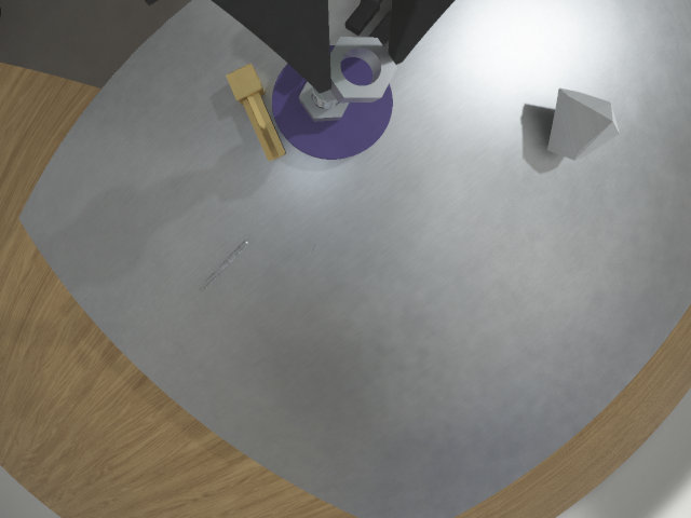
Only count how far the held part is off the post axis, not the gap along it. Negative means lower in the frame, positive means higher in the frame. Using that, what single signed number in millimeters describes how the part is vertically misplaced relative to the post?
+1.5 mm
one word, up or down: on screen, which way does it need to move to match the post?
down
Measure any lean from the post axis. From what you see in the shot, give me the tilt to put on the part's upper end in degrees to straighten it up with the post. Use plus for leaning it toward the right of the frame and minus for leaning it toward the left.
-4°
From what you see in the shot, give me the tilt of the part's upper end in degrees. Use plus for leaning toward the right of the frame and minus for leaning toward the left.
4°
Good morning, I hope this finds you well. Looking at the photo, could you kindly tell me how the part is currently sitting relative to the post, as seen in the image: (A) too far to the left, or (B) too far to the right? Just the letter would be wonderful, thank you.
B
